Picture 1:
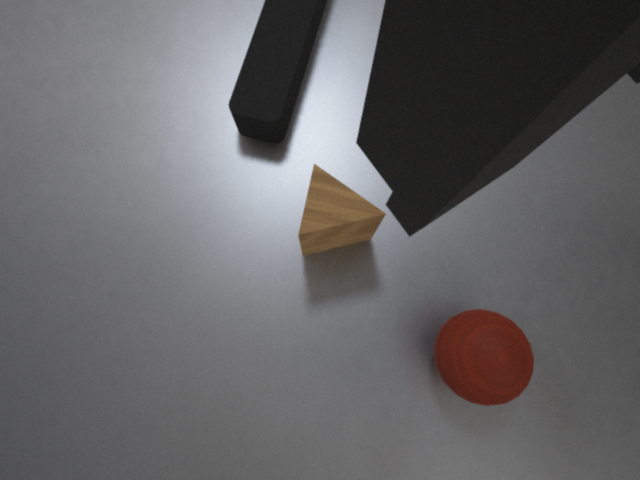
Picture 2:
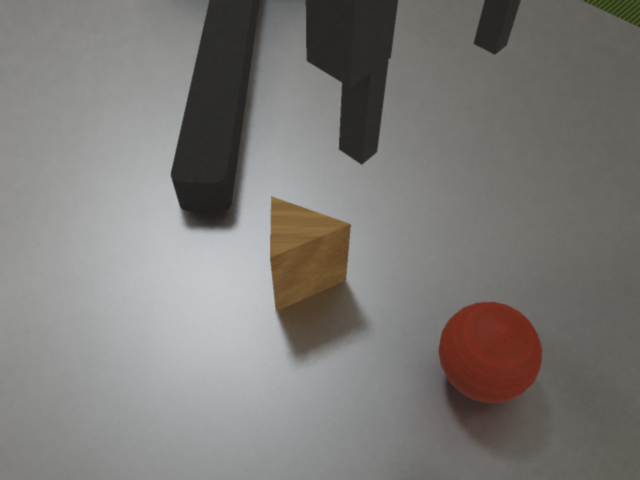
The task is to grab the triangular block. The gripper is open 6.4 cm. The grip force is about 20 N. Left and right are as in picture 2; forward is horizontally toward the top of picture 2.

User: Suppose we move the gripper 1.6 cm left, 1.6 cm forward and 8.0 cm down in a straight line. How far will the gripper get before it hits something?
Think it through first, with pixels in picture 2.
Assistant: Path of the gripper's tip: (429, 94) to (362, 208)
Height above the table: 10.8 cm to 2.8 cm
After 6.7 cm, a finger hits the triangular block at (322, 236).
Answer: About 6.7 cm
